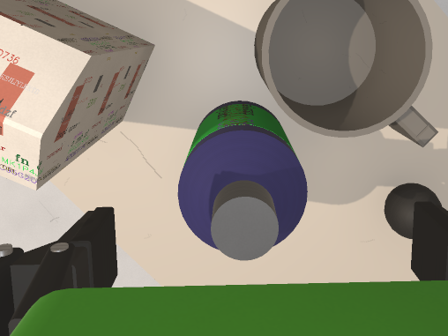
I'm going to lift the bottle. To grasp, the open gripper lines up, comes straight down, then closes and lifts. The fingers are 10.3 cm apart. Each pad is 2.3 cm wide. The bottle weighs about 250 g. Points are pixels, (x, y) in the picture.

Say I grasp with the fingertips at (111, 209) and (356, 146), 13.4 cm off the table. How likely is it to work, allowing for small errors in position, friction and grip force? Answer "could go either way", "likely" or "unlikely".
unlikely
